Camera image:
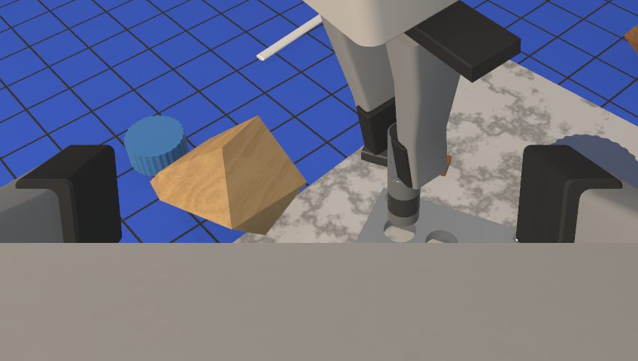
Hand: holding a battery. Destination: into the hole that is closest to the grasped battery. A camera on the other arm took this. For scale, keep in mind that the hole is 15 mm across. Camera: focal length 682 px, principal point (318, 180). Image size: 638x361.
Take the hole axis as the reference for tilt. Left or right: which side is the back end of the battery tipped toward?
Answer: Left
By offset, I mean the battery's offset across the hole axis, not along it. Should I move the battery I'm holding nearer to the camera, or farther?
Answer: I should move it farther.
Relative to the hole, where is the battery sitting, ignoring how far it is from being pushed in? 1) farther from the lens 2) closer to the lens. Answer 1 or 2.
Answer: 2
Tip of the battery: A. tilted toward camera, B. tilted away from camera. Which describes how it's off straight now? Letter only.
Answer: A
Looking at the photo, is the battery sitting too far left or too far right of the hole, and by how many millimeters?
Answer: Too far right, 0.9 mm
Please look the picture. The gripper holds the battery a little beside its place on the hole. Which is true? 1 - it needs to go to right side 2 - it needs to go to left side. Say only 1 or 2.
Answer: 2
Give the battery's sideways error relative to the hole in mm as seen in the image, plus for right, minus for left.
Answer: +0.9 mm
